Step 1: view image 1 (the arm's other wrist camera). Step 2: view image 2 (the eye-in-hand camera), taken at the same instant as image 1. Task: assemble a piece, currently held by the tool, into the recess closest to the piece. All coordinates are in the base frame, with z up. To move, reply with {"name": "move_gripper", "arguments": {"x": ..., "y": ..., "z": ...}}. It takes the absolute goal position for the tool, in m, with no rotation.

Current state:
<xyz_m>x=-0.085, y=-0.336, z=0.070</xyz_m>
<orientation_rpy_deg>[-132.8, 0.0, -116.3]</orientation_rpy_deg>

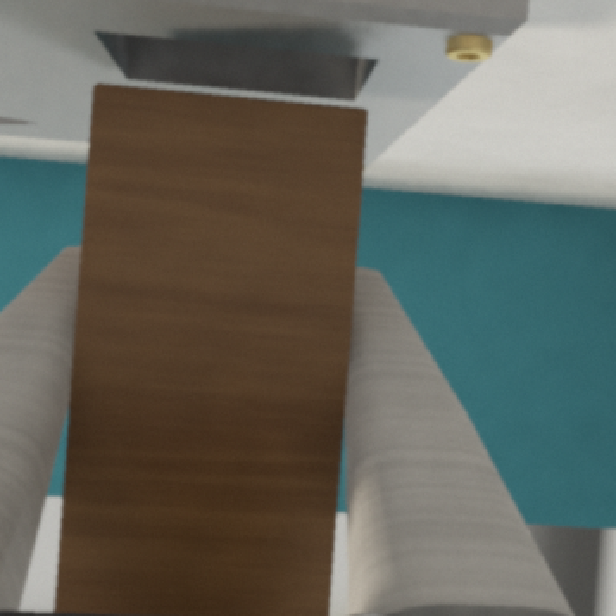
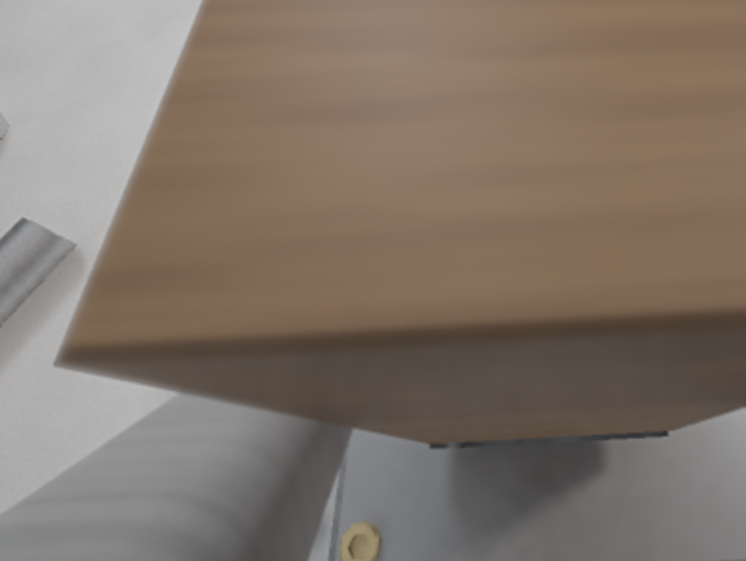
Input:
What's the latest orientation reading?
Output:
[-132.8, 0.0, -116.3]

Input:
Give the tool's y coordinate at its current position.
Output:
-0.336

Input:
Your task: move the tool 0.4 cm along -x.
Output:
{"name": "move_gripper", "arguments": {"x": -0.089, "y": -0.336, "z": 0.070}}
